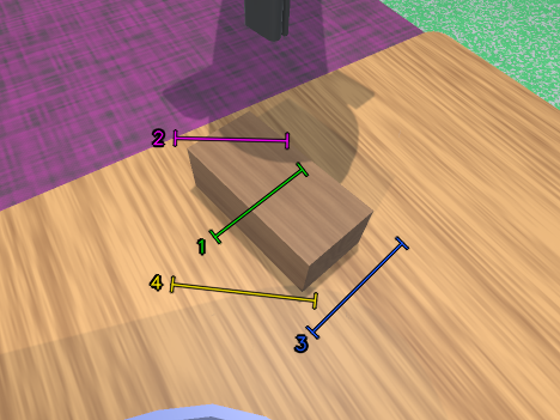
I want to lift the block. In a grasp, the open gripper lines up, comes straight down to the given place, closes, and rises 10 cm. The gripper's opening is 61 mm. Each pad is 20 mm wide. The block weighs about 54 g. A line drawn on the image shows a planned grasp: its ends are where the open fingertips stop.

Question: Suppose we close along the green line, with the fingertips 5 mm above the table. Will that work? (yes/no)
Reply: yes
